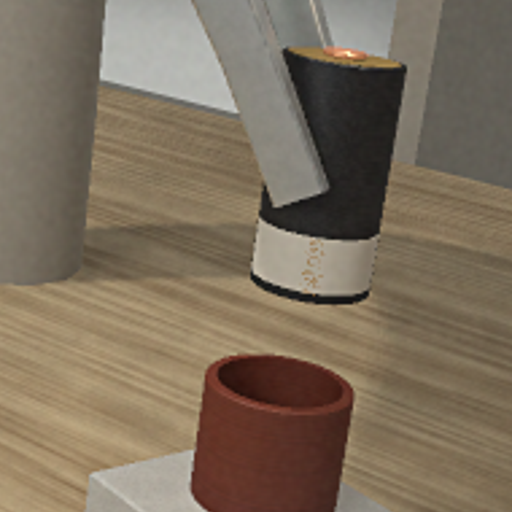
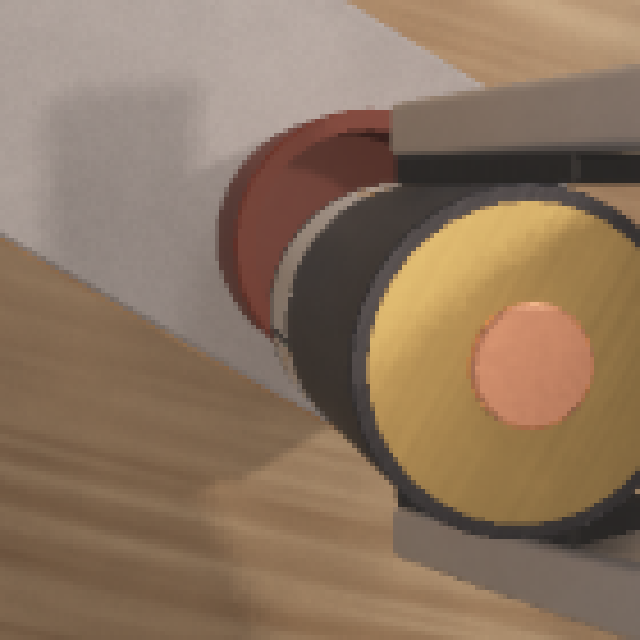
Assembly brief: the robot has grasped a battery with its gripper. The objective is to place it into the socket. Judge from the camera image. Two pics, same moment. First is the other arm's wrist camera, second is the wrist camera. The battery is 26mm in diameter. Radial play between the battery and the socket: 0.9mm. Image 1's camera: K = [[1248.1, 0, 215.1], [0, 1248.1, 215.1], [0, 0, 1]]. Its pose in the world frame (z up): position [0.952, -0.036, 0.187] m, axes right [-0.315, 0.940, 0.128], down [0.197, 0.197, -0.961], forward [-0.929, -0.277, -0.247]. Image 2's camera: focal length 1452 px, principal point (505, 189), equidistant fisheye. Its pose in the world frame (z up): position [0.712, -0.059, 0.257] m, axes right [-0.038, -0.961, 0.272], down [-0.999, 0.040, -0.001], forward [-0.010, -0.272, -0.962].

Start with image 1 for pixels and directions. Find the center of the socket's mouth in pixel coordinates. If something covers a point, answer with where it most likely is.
(280, 381)
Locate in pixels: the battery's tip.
(309, 285)
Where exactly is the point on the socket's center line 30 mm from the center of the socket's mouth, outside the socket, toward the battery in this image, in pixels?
(300, 249)
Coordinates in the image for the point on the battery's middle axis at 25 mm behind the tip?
(326, 173)
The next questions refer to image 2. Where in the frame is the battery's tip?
(391, 309)
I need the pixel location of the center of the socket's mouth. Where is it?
(370, 245)
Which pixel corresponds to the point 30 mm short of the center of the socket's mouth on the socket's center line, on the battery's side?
(426, 257)
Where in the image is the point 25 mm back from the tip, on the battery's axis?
(447, 331)
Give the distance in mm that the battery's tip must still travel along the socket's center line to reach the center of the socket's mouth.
20.8 mm
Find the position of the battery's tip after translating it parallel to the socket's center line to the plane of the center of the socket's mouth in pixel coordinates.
(357, 295)
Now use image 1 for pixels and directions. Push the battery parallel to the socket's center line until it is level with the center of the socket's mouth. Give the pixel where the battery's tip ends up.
(295, 375)
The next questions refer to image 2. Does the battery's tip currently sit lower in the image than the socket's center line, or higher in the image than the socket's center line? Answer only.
Lower
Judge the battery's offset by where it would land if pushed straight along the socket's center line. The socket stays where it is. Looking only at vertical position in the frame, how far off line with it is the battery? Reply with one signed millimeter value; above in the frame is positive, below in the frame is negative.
-5.9 mm
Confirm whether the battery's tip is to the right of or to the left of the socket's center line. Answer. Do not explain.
Left
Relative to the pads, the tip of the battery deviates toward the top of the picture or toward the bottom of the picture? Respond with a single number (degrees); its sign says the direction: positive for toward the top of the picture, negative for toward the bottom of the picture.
0
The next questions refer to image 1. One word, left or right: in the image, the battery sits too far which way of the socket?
right
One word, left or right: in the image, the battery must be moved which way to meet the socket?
left
